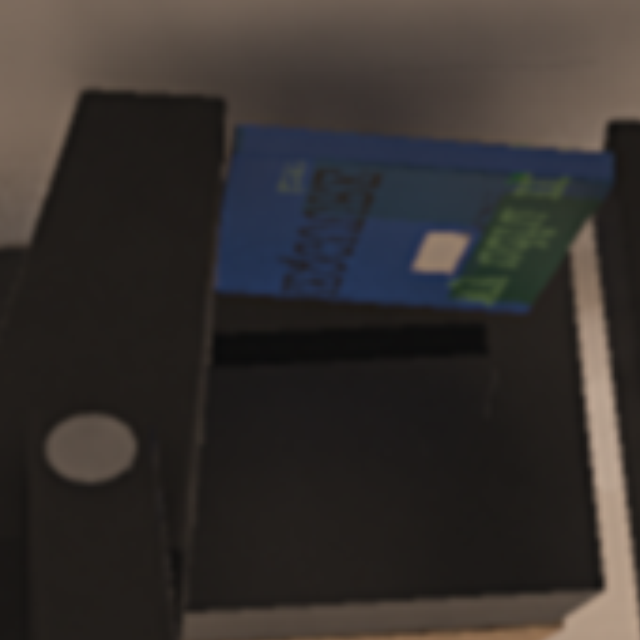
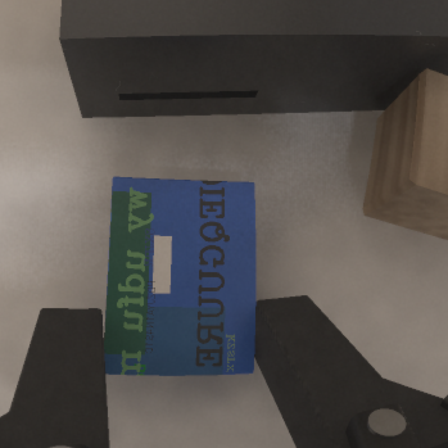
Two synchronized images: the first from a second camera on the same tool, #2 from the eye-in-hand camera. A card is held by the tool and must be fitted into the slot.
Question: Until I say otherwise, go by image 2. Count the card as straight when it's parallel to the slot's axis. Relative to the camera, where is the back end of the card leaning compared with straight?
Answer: Away from the camera
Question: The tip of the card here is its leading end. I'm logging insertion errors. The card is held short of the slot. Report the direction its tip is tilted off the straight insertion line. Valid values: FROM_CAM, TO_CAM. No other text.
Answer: TO_CAM
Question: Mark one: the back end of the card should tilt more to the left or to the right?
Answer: right
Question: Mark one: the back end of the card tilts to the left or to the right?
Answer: left
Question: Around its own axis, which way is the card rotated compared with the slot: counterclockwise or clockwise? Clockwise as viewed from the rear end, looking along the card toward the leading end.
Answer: Clockwise
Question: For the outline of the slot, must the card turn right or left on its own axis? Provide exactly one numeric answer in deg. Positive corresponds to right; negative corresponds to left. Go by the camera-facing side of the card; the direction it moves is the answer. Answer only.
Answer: -6
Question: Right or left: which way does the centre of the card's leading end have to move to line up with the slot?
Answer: Right
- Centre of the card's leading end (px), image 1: (367, 288)
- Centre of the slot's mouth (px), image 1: (336, 344)
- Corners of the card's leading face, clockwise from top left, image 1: (209, 263), (525, 285), (525, 313), (207, 290)
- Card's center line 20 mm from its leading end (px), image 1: (401, 209)
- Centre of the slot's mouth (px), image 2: (188, 95)
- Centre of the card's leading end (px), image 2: (184, 181)
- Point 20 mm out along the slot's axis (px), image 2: (194, 207)
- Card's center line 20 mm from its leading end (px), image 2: (181, 301)
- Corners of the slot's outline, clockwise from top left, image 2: (118, 93), (258, 90), (255, 97), (119, 100)
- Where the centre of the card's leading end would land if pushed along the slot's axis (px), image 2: (180, 98)
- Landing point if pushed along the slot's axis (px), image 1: (353, 331)
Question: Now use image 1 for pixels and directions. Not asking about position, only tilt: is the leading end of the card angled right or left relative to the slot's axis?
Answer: Left
